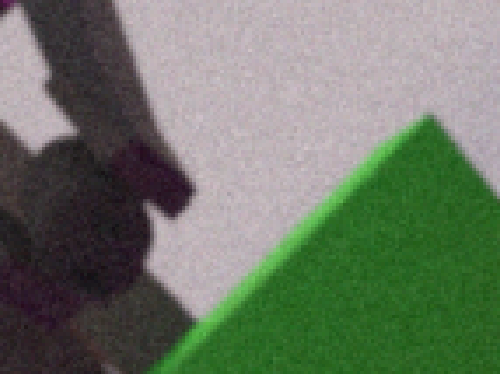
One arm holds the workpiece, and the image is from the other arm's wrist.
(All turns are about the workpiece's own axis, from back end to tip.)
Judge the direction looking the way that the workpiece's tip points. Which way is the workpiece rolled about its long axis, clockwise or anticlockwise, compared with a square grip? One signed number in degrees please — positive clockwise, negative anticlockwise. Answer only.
19

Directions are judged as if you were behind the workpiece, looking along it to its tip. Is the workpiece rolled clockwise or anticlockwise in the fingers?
Clockwise

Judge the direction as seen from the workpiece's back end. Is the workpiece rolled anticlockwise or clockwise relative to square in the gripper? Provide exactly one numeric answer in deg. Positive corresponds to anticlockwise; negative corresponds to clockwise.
-19

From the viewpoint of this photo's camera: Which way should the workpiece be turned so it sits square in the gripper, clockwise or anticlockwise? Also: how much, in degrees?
Clockwise, 19°
